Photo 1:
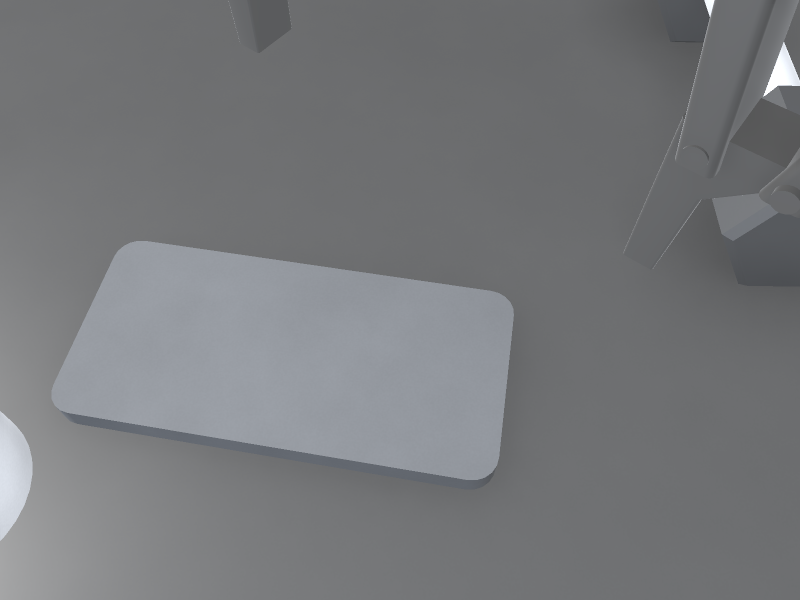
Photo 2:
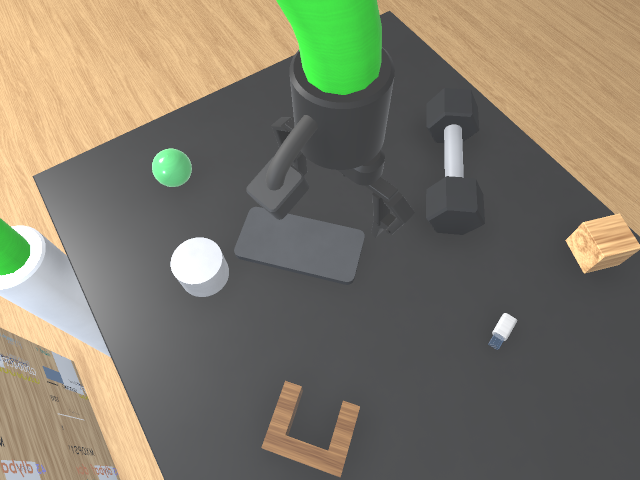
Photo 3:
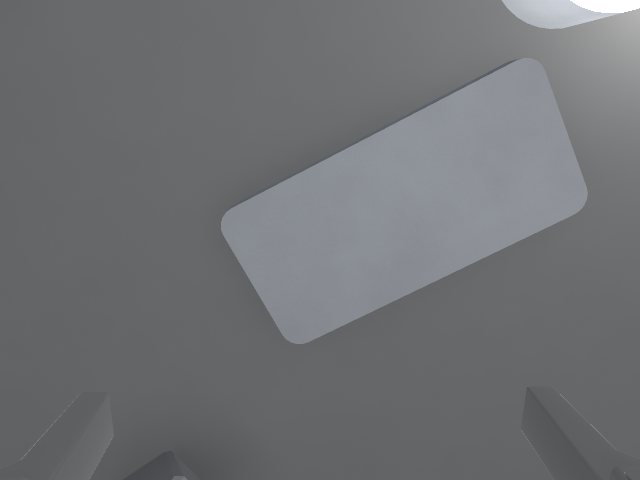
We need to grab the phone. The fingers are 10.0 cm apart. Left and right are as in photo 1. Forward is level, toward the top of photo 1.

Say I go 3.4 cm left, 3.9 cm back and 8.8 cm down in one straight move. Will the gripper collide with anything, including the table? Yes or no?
No
